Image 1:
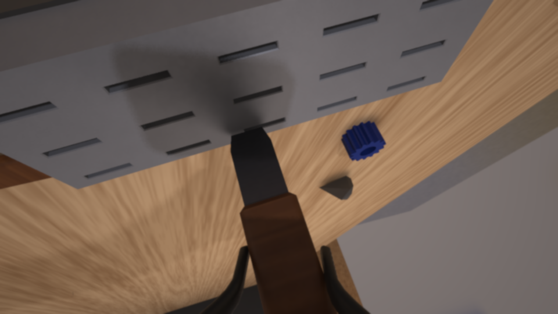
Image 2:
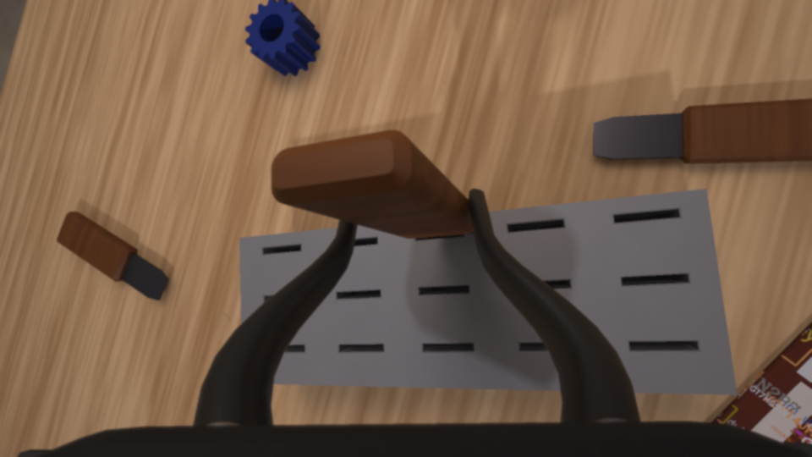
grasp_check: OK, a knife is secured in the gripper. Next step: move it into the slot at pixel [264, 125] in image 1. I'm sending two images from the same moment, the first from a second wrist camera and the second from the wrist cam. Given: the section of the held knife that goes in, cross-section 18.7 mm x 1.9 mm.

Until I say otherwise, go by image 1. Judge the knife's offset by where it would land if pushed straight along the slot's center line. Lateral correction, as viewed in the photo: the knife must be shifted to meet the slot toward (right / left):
Right
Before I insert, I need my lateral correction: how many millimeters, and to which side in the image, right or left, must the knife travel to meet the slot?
8.8 mm, right
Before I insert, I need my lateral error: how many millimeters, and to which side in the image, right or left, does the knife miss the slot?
8.8 mm, left
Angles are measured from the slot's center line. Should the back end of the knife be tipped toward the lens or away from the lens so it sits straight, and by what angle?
Toward the lens, 2°
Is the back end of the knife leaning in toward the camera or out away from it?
away
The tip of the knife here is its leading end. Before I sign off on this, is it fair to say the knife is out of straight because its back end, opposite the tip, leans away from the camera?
Yes
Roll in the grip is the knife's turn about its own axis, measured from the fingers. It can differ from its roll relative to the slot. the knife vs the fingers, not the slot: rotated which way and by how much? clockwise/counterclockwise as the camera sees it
counterclockwise, 3°
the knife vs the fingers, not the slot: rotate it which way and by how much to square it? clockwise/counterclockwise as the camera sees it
clockwise, 3°
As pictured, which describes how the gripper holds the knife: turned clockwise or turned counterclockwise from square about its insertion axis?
It's held turned counterclockwise from square.
